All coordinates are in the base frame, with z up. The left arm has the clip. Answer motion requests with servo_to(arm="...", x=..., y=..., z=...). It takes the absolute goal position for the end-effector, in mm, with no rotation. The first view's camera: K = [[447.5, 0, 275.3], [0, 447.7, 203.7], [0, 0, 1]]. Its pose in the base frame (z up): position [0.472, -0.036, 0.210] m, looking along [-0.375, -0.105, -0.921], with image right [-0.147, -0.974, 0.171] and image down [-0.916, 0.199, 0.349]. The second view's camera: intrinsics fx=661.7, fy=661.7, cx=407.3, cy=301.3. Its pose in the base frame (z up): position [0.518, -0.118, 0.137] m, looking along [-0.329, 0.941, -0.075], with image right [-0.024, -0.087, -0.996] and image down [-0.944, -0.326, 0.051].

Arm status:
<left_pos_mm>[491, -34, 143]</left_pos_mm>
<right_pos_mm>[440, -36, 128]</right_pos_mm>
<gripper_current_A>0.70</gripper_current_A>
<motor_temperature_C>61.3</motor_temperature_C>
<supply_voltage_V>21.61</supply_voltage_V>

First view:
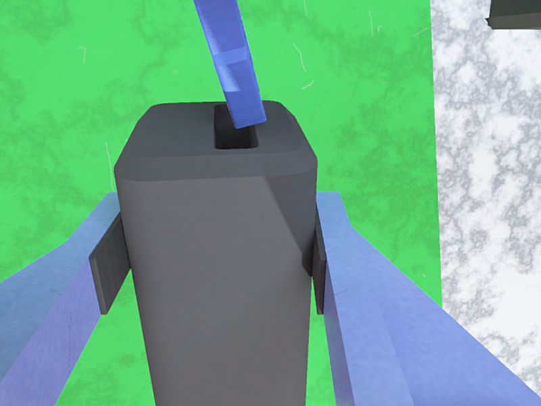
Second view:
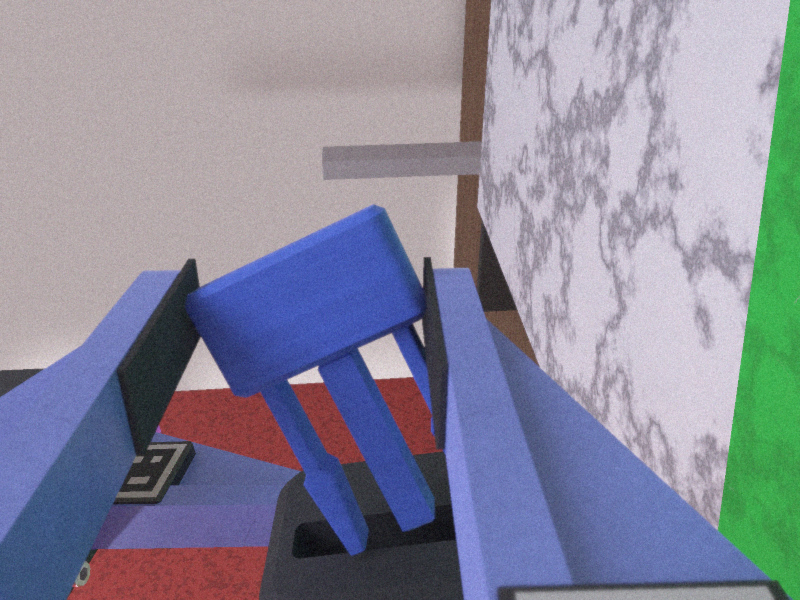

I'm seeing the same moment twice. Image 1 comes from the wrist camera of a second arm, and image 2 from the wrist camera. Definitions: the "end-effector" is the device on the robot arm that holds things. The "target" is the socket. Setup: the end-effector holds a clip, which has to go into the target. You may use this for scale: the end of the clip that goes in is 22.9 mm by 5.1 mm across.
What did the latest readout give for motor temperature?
61.3 C
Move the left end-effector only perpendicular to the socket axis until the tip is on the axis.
servo_to(arm="left", x=491, y=-31, z=149)
